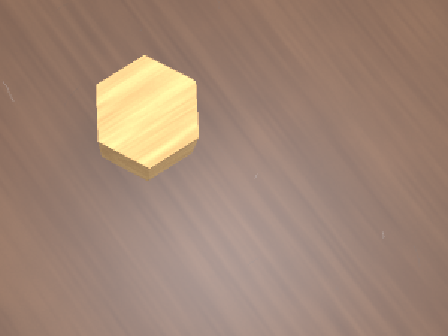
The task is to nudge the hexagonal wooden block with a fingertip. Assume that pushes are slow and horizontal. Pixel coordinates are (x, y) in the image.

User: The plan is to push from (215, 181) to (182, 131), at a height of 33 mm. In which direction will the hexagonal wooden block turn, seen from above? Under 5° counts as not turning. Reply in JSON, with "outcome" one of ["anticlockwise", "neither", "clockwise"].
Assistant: {"outcome": "anticlockwise"}

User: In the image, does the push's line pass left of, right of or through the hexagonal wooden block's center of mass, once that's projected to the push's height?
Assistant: Right of it

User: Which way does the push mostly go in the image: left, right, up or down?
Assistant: up
